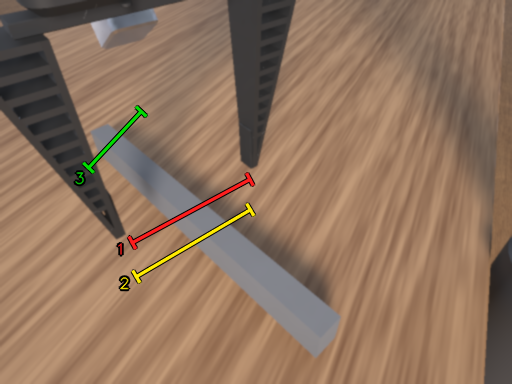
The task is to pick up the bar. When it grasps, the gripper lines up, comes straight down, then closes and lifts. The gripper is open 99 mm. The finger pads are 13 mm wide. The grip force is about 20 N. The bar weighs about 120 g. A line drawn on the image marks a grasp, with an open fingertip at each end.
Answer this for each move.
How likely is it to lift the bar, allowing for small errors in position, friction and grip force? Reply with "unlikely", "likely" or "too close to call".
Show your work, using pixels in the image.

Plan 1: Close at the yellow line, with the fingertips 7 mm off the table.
Open fingertips: (136, 276) and (250, 209)
Way in: clear.
The fingers overlap it by 18 mm from their tips.
Width at the pads: 17 mm
Once gripped, the pads press on it head-on.
Weight: about 120 g
Center of mass: (186, 212), 26 mm horizontally from the middle of where it's gripped
The pads can hold that.
Answer: likely
